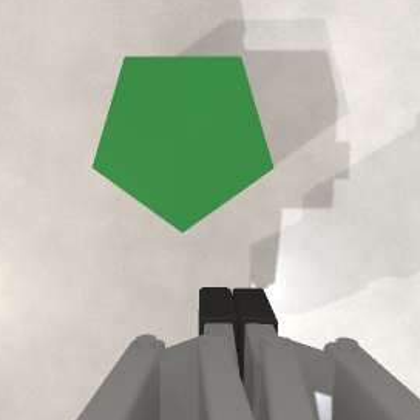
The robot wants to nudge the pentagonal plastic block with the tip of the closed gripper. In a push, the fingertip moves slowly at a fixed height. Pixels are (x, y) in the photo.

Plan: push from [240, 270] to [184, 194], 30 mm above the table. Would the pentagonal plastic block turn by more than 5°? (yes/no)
yes
